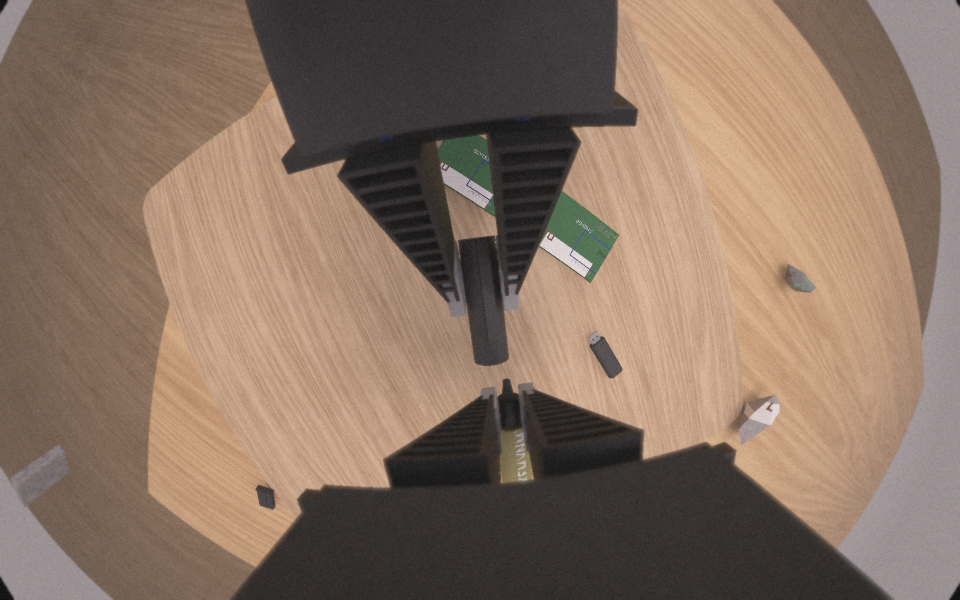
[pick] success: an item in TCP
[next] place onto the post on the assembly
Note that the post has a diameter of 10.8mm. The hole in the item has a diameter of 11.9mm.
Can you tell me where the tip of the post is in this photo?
(506, 380)
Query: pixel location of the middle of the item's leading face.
(491, 359)
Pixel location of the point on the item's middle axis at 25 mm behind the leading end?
(484, 304)
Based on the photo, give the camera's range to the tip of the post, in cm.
14.5 cm
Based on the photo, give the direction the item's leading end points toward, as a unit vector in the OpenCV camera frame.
[0.13, 0.98, 0.17]
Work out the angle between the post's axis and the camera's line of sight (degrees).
65
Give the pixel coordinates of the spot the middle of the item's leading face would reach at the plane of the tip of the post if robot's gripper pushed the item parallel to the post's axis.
(493, 370)
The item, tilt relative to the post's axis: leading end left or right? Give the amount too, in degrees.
0 degrees
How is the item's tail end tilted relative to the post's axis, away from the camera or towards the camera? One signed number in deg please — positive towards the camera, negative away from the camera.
-1
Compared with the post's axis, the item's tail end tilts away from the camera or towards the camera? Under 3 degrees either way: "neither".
neither
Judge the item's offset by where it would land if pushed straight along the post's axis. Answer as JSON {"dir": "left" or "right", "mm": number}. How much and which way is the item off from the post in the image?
{"dir": "left", "mm": 5.1}
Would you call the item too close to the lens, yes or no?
No
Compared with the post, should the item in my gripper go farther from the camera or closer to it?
It should go closer to the camera.
